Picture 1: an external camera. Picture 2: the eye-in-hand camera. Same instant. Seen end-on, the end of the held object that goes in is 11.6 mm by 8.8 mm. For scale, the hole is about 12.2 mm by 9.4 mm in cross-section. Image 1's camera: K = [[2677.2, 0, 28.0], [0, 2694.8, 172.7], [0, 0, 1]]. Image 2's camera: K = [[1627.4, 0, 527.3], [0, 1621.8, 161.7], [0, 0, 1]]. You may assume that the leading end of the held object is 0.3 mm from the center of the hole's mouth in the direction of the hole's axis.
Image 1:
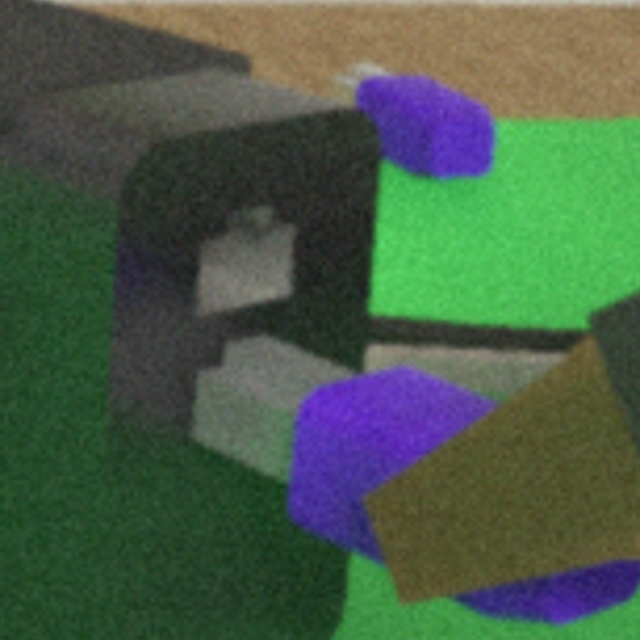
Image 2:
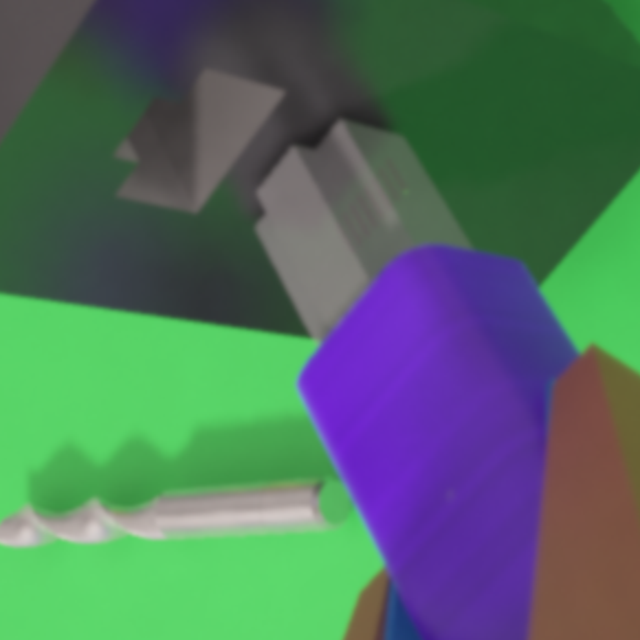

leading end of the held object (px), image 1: [239, 393]
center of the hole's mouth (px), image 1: [246, 268]
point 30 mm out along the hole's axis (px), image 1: [491, 356]
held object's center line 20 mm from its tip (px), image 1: [391, 461]
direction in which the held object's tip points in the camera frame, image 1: [-0.62, -0.24, 0.75]
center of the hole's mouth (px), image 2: [201, 143]
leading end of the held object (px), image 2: [328, 179]
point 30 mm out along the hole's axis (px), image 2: [373, 464]
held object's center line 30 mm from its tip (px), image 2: [504, 488]
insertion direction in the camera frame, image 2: [-0.47, -0.66, 0.59]
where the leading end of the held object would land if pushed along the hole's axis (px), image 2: [326, 176]
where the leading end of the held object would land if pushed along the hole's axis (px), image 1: [236, 392]
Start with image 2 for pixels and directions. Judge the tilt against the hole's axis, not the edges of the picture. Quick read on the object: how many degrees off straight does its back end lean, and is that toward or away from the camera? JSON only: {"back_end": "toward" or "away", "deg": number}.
{"back_end": "away", "deg": 2}
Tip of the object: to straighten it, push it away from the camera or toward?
Away
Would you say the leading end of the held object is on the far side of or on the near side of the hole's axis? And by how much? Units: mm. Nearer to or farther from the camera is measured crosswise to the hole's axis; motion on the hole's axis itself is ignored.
far side, 10.2 mm
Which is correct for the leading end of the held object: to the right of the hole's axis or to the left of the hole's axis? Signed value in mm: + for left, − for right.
-6.8
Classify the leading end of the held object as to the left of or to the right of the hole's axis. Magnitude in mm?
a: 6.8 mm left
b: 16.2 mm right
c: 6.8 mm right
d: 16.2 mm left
c
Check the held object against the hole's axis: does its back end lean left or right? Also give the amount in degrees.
left, 1°
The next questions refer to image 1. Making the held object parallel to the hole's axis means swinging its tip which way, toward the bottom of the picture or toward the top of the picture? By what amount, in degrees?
down, 1°
